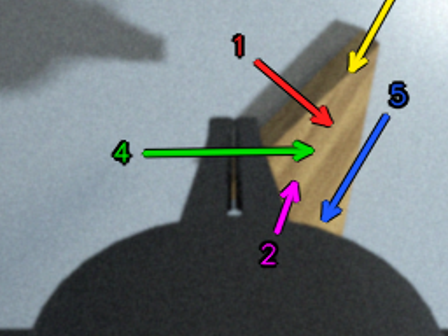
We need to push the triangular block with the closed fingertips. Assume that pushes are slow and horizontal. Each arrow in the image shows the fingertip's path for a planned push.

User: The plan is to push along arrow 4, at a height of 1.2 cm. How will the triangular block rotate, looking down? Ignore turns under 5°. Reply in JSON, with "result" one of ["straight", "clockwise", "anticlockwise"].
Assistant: {"result": "anticlockwise"}
